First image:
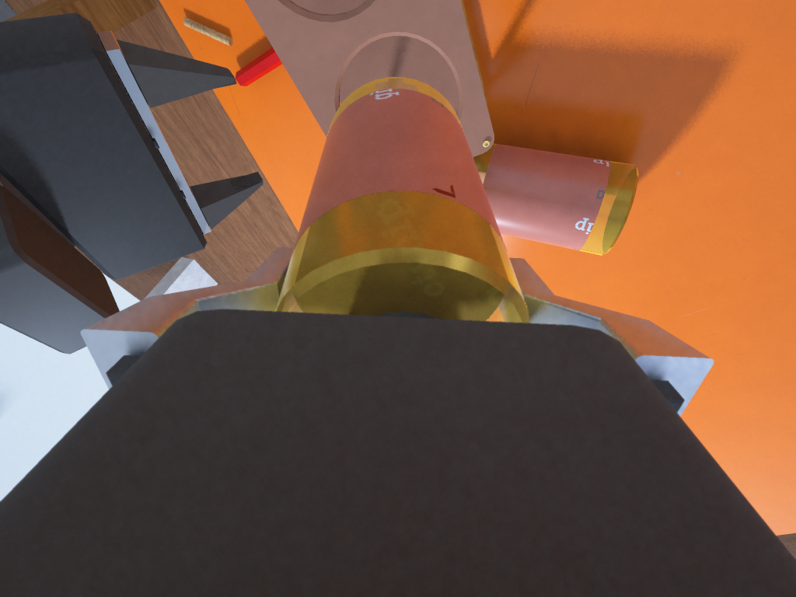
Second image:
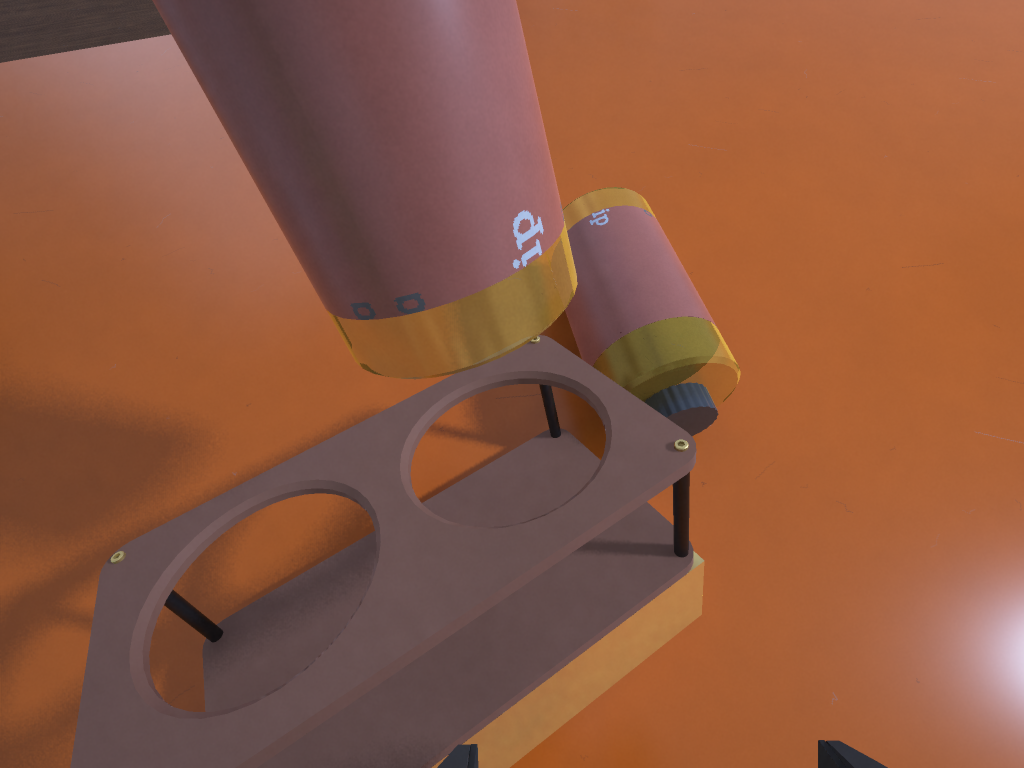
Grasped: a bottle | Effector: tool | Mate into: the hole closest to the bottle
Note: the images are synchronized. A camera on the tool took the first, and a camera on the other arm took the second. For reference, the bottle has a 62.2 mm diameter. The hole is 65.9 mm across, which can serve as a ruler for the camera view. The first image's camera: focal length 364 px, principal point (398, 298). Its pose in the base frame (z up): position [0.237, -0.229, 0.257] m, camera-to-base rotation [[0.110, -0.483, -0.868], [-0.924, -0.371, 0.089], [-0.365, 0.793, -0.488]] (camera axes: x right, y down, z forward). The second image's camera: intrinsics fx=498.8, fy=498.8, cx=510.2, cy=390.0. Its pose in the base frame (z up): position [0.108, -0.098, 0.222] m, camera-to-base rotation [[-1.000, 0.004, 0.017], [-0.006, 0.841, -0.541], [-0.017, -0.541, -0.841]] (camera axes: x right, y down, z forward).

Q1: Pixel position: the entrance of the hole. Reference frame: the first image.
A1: (398, 108)
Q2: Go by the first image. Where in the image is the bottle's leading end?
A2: (395, 151)
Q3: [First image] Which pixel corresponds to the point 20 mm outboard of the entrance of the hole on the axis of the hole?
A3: (397, 124)
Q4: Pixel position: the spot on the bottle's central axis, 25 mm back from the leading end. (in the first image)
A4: (396, 177)
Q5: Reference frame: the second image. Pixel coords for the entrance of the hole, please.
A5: (503, 437)
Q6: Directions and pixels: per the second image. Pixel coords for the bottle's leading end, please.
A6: (464, 312)
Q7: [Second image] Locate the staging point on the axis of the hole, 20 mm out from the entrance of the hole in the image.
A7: (488, 390)
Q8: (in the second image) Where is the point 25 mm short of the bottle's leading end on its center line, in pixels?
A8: (430, 222)
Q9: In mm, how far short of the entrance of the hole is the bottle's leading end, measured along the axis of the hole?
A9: 47.4 mm
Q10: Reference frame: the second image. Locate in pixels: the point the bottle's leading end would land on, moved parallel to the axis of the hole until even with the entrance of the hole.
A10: (503, 436)
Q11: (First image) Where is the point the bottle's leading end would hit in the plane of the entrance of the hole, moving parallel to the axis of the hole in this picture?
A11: (399, 108)
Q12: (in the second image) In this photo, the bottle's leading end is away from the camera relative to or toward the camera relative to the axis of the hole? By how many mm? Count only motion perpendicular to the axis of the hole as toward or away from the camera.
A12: 0.5 mm away
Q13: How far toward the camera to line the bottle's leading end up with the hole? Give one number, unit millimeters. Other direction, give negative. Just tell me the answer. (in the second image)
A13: 0.5
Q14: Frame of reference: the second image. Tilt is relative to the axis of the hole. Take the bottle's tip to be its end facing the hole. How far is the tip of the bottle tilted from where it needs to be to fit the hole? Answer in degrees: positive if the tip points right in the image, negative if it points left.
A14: +3°
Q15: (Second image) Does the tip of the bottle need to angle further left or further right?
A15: Further left
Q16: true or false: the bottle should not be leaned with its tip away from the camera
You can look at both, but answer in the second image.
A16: false
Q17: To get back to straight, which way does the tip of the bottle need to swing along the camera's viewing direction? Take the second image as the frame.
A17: Away from the camera
